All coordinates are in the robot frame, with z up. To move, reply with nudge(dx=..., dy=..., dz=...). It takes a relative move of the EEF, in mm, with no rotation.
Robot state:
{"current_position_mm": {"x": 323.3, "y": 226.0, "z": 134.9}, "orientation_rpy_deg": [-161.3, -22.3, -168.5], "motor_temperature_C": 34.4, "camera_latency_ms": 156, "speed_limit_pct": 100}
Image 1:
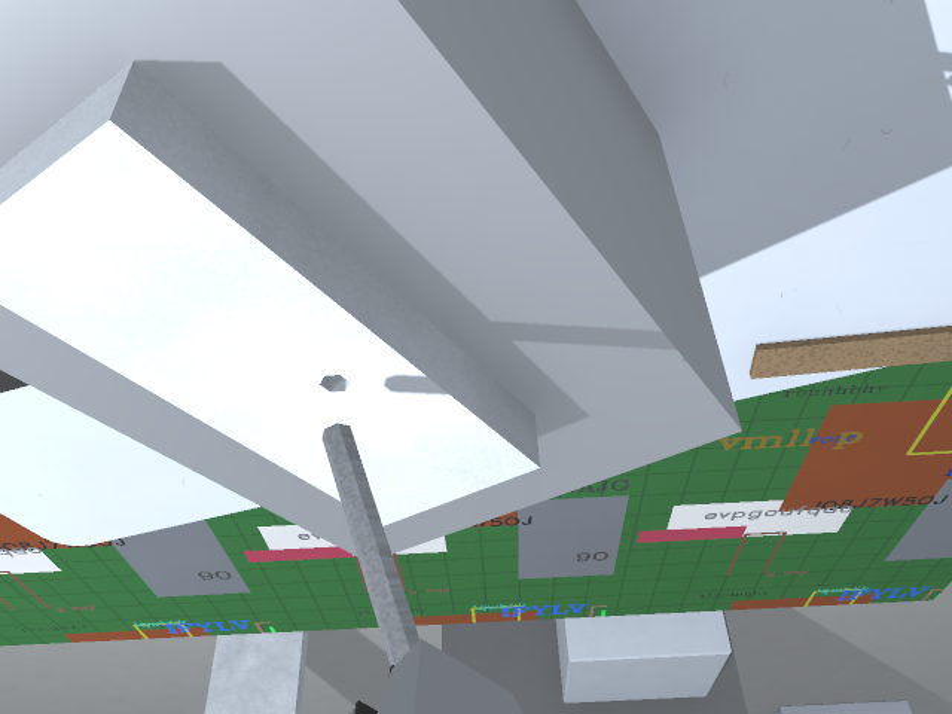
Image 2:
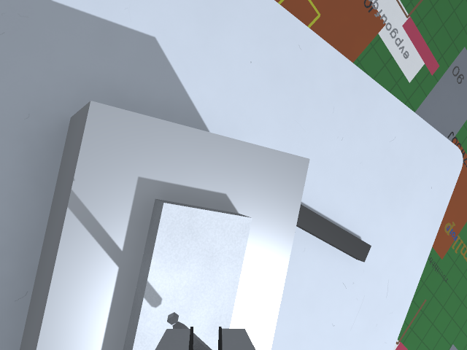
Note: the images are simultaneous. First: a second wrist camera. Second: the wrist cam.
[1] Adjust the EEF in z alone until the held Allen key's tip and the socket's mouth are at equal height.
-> nudge(dx=0.0, dy=0.0, dz=-10.0)
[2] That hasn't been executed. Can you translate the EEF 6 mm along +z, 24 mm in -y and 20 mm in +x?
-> nudge(dx=20.0, dy=-24.0, dz=6.0)
